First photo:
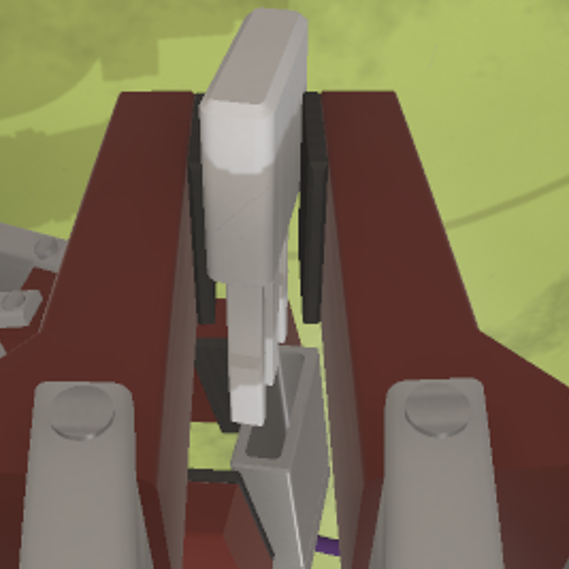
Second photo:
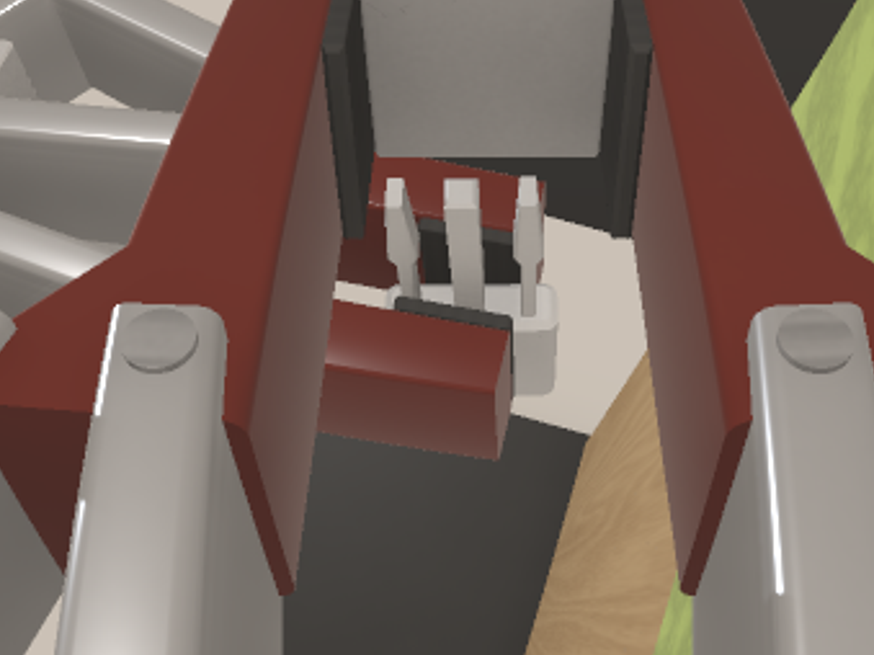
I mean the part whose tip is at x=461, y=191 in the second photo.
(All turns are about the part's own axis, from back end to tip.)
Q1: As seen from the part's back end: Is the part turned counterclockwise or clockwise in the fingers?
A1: Clockwise
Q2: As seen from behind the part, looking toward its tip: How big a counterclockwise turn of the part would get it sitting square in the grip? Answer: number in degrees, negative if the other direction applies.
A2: 12
